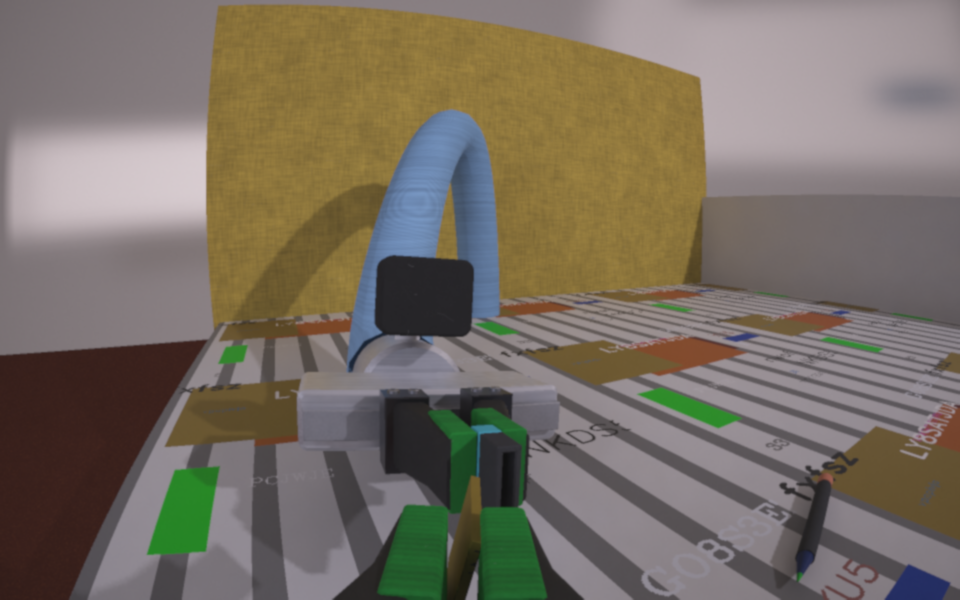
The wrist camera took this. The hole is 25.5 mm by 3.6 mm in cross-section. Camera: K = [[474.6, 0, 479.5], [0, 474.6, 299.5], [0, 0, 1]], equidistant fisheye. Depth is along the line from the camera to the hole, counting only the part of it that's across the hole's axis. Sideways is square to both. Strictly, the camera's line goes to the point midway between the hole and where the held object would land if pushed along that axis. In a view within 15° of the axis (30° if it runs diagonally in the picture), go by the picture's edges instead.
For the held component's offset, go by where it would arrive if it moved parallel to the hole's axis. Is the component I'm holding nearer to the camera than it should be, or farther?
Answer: It's nearer than it should be.

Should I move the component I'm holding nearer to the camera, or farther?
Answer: I should move it farther.

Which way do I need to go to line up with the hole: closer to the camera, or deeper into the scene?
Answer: Deeper into the scene.

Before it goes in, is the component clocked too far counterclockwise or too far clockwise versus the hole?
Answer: clockwise

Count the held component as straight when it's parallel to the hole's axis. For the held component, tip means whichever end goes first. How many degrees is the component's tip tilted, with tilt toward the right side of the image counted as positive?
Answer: 14°

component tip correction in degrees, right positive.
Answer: -14

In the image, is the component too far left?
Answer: Yes

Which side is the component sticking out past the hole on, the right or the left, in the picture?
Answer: left

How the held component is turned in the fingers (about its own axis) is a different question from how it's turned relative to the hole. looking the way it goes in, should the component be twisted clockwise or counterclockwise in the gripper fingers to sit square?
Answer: counterclockwise

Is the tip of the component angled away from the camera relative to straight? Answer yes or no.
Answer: yes

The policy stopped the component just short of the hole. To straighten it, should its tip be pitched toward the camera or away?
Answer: Its tip should be pitched toward the camera.

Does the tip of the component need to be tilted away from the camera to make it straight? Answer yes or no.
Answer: no
